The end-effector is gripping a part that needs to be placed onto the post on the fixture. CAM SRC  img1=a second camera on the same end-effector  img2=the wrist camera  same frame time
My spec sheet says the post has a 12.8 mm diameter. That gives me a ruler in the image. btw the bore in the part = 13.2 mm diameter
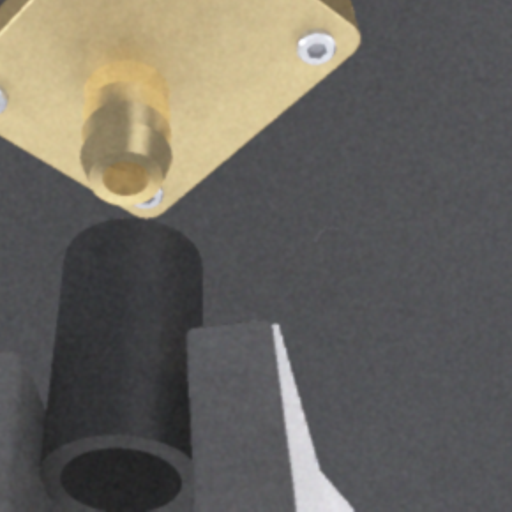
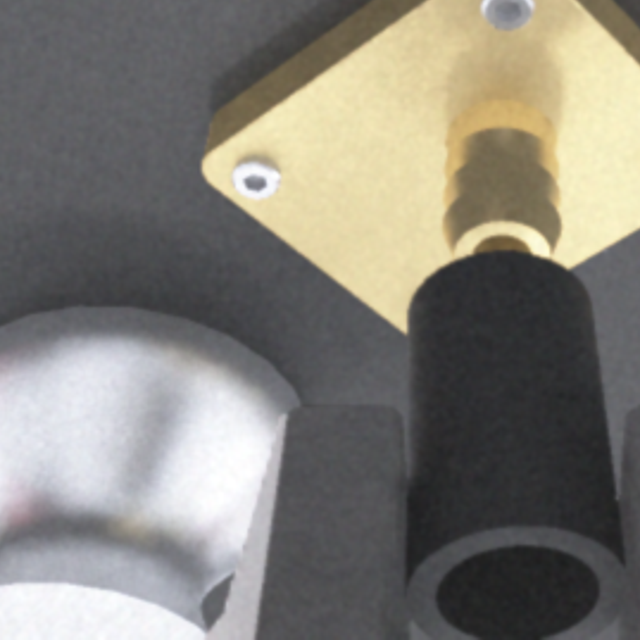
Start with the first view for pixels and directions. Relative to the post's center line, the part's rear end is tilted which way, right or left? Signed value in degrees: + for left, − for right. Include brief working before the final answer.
Leading end at (133, 264)
30 mm back along its center line: (121, 475)
If it were straight, that would be at (132, 471)
The difference has a component of 11.3 px left
At about 9.2 px/mm, that's 11.3 / 9.2 = 1.2 mm
Its rear end leans asin(1.2 / 30) = 2° that way, so its leading end points right
Answer: +2
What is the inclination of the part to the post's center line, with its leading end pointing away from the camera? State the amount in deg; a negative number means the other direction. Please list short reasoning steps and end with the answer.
If it were straight, the part would be seen about 48° from end-on
It's seen about 49° from end-on
Its rear end leans 49 - 48 = 1° away from the camera, so its leading end points toward the camera
Answer: -1
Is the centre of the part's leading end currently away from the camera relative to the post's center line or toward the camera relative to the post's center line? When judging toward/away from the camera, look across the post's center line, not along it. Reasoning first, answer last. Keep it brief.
The first view: leading end at (133, 264), post at (125, 179)
The second view: leading end at (499, 315), post at (502, 256)
Let g be the gap along the axis, d the offset away from the first view's camera, and s the offset to the right in the first view
s ≈ 1.0 mm
In the first view it looks 11.0 mm out along the axis: 0.69 g + 0.73 d = 11.0
In the second view it looks 5.6 mm out along the axis: 0.71 g - 0.69 d - 0.13 s = 5.6
Solving: g = 11.8 mm, d = 3.9 mm
Answer: Away
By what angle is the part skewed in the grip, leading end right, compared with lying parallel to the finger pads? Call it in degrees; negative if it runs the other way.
+3
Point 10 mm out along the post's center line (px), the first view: (125, 232)
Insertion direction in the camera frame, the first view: [0.01, -0.63, 0.78]
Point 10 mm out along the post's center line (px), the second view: (502, 328)
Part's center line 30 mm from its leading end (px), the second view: (517, 586)
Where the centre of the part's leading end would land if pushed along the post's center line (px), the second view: (499, 228)
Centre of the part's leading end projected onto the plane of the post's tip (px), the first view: (133, 199)
